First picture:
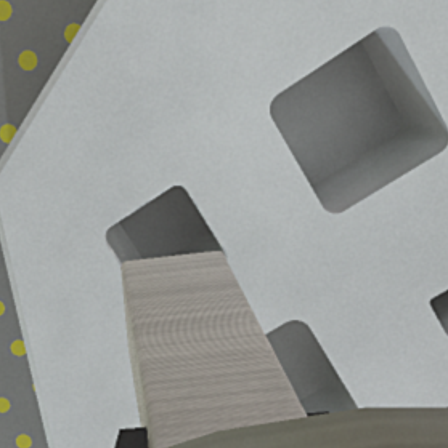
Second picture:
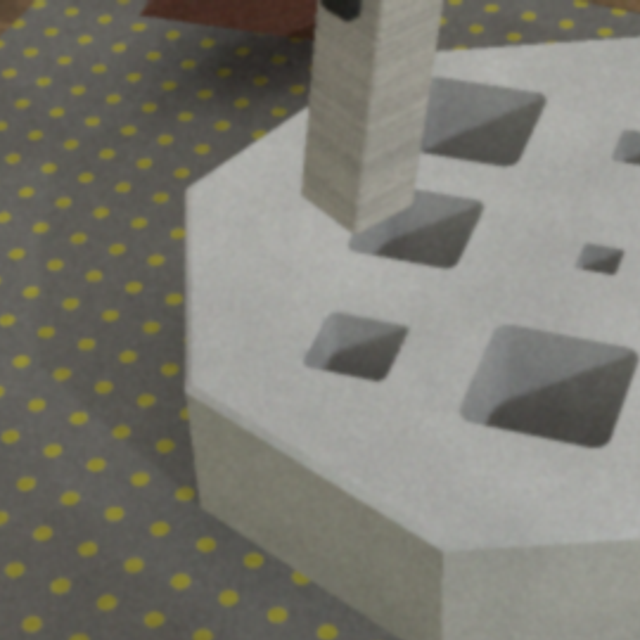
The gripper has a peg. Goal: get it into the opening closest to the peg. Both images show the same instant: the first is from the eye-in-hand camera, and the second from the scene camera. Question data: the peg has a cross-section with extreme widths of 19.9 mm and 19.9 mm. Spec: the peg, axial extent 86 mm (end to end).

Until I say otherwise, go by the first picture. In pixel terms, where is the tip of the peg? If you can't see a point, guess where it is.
[174, 302]
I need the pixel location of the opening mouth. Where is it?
[165, 246]
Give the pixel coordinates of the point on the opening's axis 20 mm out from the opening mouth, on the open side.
[167, 265]
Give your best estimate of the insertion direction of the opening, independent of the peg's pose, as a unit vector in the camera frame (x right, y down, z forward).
[0.08, -0.38, 0.92]
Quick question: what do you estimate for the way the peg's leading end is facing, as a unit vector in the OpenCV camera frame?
[0.00, -0.46, 0.89]
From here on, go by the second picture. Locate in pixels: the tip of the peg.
[356, 201]
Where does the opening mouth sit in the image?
[355, 344]
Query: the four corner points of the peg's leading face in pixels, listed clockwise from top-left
[303, 196], [357, 168], [409, 205], [354, 235]
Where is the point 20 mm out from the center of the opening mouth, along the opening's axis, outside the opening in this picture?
[353, 285]
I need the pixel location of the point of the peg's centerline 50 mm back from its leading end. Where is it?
[378, 20]
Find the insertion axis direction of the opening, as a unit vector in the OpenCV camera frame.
[0.06, 0.66, 0.75]
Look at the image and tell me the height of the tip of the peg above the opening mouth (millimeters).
46.3 mm
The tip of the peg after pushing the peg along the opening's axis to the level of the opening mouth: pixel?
[361, 345]
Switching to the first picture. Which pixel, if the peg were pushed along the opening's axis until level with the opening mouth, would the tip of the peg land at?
[168, 251]
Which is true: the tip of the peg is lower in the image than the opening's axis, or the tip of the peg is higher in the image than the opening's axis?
Lower
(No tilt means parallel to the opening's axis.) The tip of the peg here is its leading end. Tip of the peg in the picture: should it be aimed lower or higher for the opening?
lower
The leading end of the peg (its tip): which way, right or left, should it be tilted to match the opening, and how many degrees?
Right, 4.8°
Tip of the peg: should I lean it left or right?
Right.
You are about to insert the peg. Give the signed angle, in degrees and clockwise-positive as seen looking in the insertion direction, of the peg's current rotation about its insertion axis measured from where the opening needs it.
+27.7°
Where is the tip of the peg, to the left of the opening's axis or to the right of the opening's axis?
Right
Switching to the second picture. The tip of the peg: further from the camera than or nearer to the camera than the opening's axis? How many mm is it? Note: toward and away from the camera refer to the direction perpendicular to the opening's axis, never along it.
Nearer, 0.5 mm
